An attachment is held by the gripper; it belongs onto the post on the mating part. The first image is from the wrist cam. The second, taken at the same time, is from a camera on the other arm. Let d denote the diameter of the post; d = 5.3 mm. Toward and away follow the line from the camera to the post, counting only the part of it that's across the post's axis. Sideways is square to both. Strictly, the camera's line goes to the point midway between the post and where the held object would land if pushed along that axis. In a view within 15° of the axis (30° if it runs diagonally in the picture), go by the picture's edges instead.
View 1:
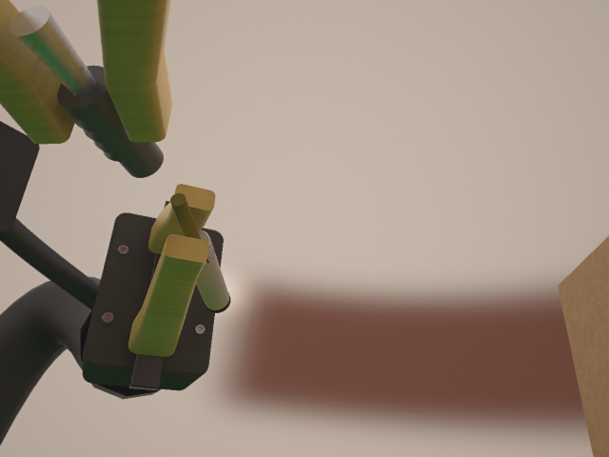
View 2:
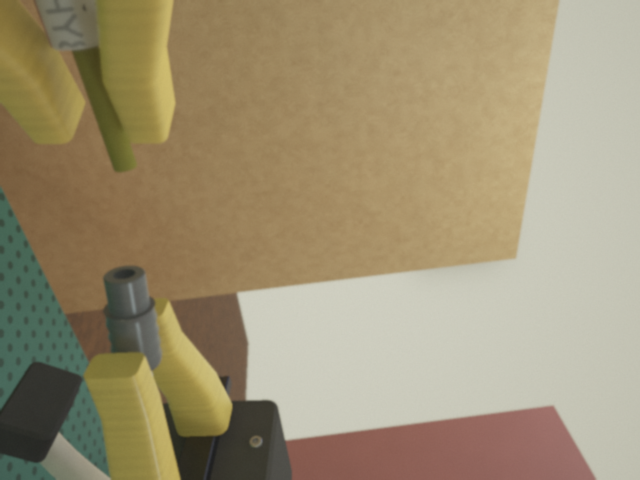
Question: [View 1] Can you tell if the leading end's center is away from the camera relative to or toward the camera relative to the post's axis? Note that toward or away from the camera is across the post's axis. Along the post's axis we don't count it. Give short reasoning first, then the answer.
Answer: View 1: leading end at x=145, y=162, post at x=177, y=199
View 2: leading end at x=124, y=274, post at x=125, y=167
Let g be the gap along the axis, d the offset away from view 1's camera, and s the offset to the right in view 1
s ≈ -4.5 mm
In view 1 it looks 12.4 mm out along the axis: 0.63 g + 0.77 d + 0.02 s = 12.4
In view 2 it looks 26.7 mm out along the axis: 0.93 g + 0.29 d - 0.22 s = 26.7
Solving: g = 30.3 mm, d = -8.6 mm
Answer: Toward

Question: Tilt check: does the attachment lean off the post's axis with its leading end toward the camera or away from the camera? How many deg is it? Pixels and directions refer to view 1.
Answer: Away, 1 deg

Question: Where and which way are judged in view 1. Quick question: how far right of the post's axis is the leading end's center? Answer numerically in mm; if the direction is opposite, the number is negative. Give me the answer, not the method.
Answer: -4.5

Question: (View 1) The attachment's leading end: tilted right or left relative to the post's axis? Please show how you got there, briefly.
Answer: Leading end at x=145, y=162
30 mm back along its center line: x=81, y=83
If it were straight, that would be at x=105, y=71
The difference has a component of 27.7 px left
At about 4.8 px/mm, that's 27.7 / 4.8 = 5.8 mm
Its back end leans asin(5.8 / 30) = 11° that way, so its leading end points right
Answer: Right
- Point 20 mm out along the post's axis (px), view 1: x=162, y=160
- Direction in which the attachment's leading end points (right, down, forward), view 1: [0.17, 0.45, 0.88]
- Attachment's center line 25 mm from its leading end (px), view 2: x=136, y=350
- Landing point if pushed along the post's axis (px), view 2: x=83, y=170
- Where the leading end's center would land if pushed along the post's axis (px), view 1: x=172, y=223
